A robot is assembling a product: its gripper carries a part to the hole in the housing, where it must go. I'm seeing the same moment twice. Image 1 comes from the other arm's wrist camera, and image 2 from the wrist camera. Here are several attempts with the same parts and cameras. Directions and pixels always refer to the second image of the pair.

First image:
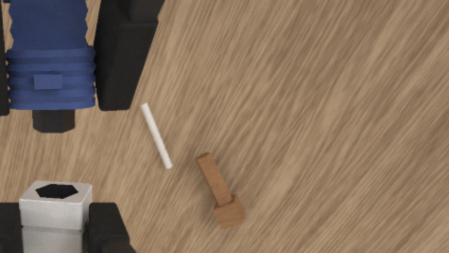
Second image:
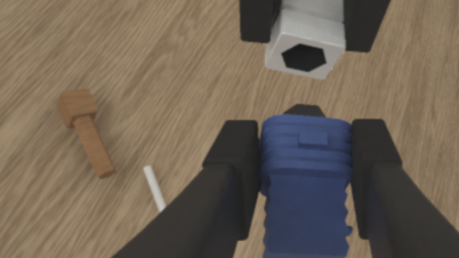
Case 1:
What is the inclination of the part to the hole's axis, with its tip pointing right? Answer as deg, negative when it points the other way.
0
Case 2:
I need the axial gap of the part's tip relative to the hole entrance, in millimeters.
20.7

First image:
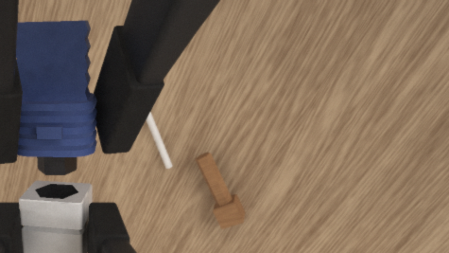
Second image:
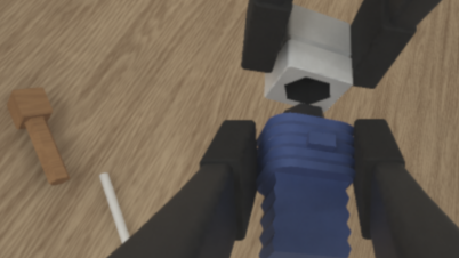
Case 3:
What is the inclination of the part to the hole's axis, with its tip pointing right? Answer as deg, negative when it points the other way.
0
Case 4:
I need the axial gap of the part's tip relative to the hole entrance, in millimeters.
6.4
